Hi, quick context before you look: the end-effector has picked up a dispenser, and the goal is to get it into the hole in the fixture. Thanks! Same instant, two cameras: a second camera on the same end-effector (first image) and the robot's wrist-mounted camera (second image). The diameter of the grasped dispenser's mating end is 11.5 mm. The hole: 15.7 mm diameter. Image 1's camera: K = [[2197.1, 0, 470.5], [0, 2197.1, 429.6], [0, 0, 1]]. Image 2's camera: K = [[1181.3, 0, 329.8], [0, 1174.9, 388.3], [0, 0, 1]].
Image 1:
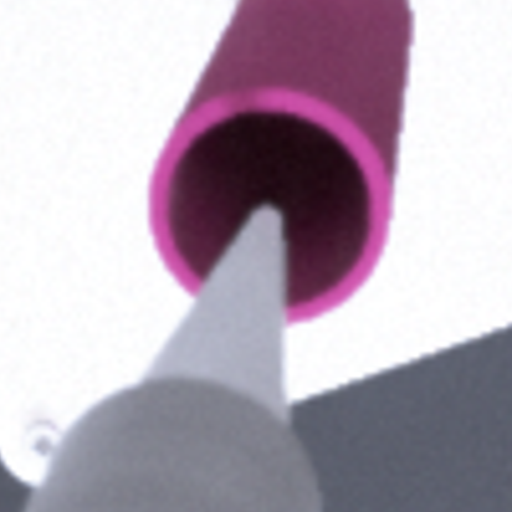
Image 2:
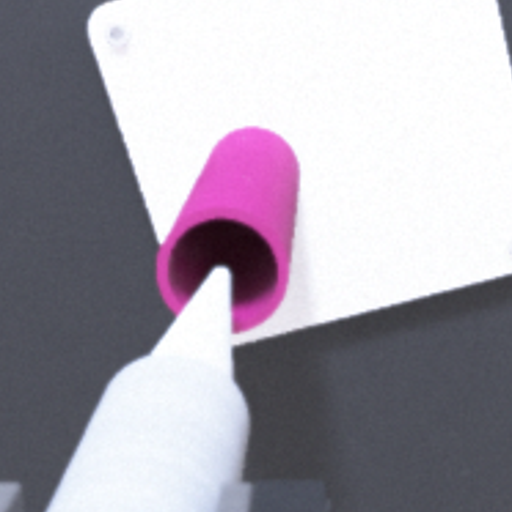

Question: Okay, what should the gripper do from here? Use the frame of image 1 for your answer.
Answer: It's lined up and straight, so guide it straight in.
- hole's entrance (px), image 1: (269, 210)
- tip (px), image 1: (266, 222)
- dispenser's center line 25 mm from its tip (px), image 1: (234, 332)
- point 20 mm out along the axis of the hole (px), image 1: (243, 292)
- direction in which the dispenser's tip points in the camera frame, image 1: [0.00, -0.37, 0.93]
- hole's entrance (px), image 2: (222, 272)
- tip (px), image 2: (221, 275)
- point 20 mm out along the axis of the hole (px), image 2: (209, 315)
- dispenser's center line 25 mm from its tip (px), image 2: (203, 332)
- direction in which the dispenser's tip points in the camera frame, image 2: [0.00, -0.37, 0.93]
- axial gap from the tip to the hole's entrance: 2.4 mm
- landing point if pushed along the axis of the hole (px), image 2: (222, 270)
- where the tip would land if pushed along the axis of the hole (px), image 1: (269, 213)

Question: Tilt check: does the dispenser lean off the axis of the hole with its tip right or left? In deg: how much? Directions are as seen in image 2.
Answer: 0 degrees

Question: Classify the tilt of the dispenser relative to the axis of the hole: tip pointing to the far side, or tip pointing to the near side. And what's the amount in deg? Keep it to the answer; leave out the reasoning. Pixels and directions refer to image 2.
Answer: 0 degrees
